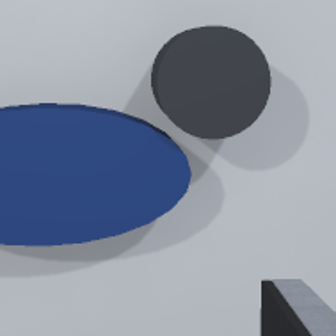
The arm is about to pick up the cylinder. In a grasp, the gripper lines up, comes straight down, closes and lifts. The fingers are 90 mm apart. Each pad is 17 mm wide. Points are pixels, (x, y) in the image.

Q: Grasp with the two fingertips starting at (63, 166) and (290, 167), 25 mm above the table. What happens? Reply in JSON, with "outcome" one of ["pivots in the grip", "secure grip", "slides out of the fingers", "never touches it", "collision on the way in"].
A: {"outcome": "never touches it"}
